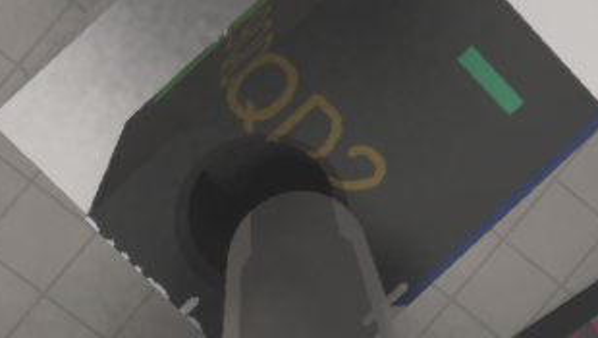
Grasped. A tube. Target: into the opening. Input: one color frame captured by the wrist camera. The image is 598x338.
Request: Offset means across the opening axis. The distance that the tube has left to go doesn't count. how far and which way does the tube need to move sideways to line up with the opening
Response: 5 mm left

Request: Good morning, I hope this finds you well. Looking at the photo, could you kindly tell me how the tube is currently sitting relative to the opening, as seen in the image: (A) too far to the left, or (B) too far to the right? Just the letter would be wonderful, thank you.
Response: B

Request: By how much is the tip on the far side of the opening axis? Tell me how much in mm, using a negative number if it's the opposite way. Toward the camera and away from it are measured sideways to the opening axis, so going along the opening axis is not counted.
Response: 5

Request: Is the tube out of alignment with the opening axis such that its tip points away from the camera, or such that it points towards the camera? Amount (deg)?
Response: 6° away

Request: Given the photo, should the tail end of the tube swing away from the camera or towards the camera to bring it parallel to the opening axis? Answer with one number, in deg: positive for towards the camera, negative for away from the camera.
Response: -6

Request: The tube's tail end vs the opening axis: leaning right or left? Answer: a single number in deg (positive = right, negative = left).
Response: 1
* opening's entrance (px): [262, 217]
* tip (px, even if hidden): [298, 259]
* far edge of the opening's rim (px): [265, 289]
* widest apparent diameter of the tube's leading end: 130 px
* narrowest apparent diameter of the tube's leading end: 123 px
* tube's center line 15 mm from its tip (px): [304, 306]
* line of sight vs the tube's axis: 22°
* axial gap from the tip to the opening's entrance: 3 mm
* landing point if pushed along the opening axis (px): [297, 249]
